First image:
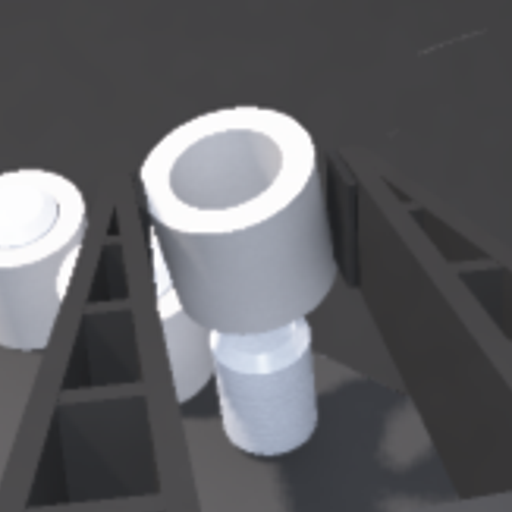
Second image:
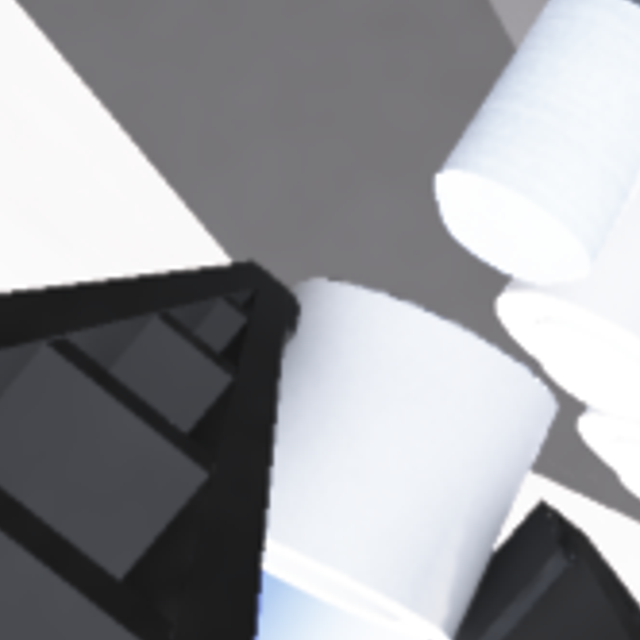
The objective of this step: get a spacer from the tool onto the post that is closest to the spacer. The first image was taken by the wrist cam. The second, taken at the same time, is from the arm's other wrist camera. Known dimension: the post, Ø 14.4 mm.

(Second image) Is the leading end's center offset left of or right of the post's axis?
Left

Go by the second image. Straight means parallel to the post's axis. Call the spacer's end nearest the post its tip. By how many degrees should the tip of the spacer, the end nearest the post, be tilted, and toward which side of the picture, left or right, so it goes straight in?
6.3° to the right
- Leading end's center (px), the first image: x=255, y=273
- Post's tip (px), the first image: x=258, y=327
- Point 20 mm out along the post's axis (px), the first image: x=245, y=226
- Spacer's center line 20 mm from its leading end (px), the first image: x=225, y=170
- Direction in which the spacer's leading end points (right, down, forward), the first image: [0.29, 0.61, 0.74]
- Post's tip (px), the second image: x=498, y=245
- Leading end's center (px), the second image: x=425, y=347
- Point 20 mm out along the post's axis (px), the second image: x=369, y=454
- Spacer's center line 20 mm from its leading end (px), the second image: x=316, y=577
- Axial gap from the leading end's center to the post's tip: 10.2 mm
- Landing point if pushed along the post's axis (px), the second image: x=490, y=243
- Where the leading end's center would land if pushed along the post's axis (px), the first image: x=261, y=323
